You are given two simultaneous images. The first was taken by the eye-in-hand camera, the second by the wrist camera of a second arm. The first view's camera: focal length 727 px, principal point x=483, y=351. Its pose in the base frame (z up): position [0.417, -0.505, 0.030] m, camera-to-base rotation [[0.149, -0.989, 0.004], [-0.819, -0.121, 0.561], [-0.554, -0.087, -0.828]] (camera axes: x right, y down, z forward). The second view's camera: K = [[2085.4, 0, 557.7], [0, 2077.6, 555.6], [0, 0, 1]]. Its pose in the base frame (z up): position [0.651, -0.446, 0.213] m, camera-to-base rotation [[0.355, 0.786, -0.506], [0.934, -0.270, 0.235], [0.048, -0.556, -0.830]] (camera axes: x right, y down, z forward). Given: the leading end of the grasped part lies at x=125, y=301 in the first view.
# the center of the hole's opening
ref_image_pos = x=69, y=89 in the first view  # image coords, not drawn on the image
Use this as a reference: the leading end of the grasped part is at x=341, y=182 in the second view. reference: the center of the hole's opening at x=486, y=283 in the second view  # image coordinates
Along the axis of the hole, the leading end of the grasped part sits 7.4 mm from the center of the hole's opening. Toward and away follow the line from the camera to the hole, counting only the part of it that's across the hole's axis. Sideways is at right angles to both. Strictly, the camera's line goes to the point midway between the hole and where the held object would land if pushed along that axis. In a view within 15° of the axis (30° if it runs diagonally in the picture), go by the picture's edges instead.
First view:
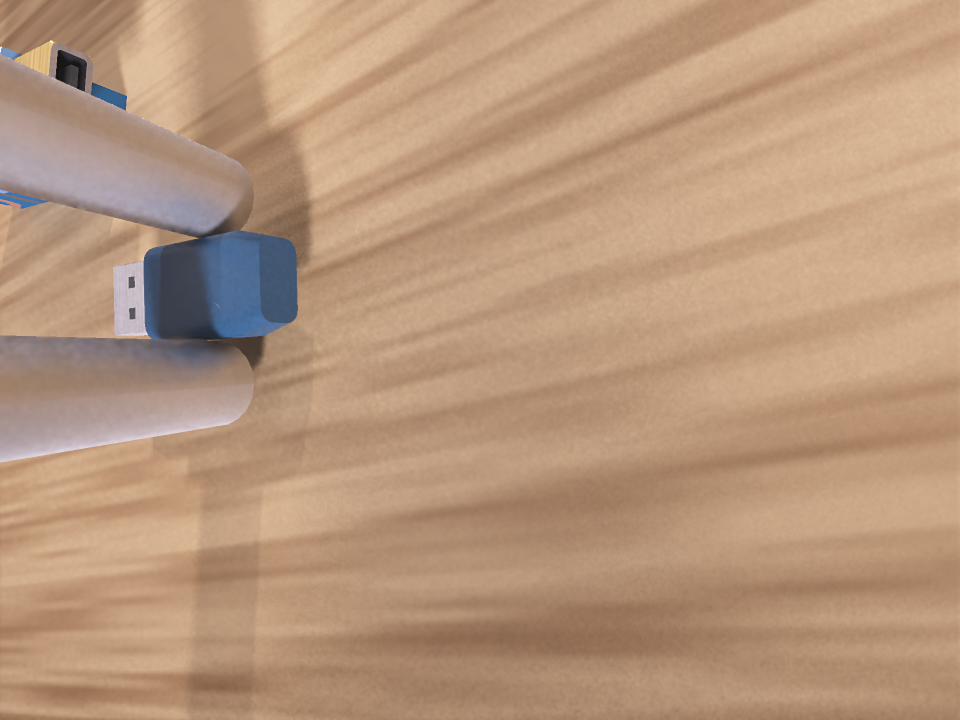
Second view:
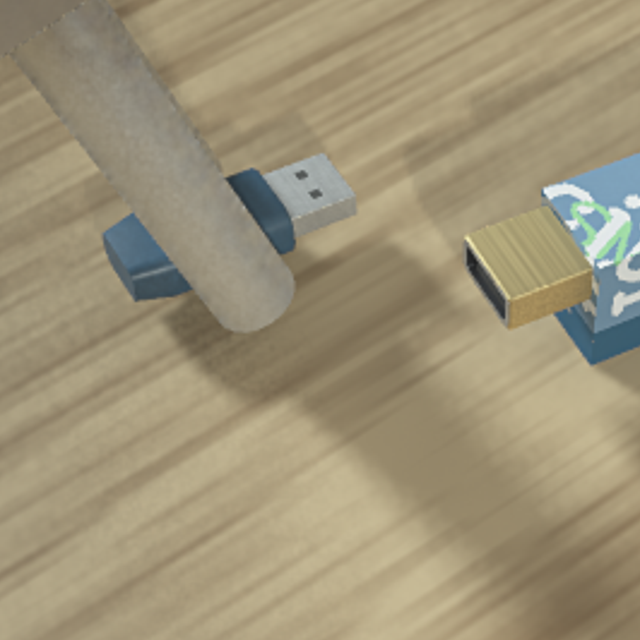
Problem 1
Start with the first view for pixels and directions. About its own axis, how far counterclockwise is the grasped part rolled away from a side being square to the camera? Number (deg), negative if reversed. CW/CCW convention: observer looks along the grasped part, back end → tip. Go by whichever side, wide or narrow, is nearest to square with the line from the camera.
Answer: -10.9

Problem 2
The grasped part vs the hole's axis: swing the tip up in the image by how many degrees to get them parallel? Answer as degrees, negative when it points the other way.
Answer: 0.9

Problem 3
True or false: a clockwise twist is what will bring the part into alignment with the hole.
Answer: True

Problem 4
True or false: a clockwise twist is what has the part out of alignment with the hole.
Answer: False

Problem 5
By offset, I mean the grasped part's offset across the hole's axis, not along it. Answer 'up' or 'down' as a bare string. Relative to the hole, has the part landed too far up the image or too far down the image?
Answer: down

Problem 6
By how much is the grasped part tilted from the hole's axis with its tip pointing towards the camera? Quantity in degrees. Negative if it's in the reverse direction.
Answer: 0.8
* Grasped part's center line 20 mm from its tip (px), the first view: x=196, y=291
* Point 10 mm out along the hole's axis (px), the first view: x=100, y=76
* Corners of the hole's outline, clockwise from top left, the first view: x=57, y=48, x=87, y=60, x=81, y=128, x=51, y=118
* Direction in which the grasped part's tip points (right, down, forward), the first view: [-0.84, 0.04, 0.55]
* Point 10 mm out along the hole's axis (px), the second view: x=428, y=305
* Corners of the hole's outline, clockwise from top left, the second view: x=467, y=245, x=505, y=300, x=504, y=322, x=466, y=267
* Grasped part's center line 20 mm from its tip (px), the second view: x=230, y=225
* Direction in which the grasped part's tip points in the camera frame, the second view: [0.86, -0.40, 0.31]
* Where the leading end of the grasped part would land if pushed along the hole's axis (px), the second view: x=381, y=168
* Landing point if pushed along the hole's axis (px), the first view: x=102, y=303

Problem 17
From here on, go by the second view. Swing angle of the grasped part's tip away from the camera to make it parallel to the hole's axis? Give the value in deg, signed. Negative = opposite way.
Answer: -0.6
